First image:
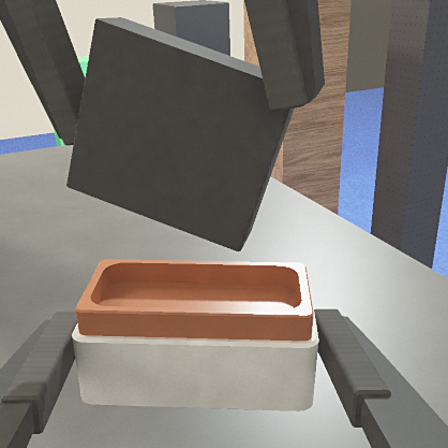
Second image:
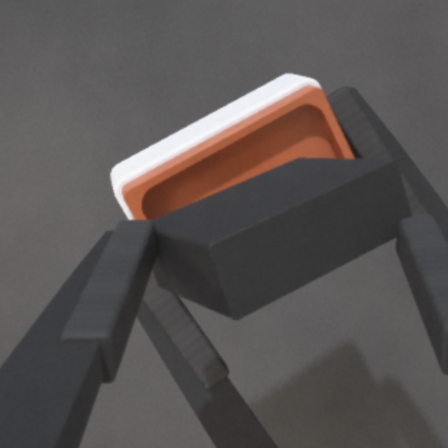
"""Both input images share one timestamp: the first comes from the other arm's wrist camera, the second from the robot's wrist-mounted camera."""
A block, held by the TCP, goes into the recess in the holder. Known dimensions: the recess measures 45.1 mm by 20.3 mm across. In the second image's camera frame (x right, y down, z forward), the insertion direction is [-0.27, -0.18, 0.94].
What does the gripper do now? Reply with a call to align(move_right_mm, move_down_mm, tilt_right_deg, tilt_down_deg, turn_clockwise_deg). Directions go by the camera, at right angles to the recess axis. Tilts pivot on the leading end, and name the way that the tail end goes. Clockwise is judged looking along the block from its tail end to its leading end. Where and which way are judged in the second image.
align(6.6, -2.9, -15, 8, -10)
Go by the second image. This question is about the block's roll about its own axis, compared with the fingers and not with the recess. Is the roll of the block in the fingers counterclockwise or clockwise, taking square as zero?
counterclockwise
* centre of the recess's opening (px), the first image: x=198, y=284
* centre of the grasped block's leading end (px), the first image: x=161, y=209
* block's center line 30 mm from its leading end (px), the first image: x=200, y=62
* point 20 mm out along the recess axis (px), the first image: x=195, y=198
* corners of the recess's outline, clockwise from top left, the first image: x=107, y=262, x=297, y=266, x=303, y=310, x=85, y=305
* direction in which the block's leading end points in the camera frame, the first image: [-0.29, 0.83, 0.48]
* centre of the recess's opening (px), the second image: x=247, y=186
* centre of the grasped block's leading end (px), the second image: x=233, y=219
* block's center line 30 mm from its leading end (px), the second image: x=313, y=234
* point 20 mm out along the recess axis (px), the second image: x=269, y=206
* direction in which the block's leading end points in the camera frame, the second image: [-0.51, -0.03, 0.86]
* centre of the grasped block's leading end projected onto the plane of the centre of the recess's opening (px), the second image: x=218, y=200
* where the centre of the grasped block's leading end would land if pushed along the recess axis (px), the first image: x=165, y=283
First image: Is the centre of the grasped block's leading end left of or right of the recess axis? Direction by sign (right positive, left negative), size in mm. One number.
-7.1
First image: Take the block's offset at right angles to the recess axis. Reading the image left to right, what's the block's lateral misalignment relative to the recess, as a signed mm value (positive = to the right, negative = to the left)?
-7.1 mm
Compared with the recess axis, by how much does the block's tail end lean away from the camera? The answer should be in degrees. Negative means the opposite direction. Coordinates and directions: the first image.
-2
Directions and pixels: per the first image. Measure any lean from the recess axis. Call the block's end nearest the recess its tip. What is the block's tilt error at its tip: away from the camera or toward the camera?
The tip is off by 2° away from the camera.
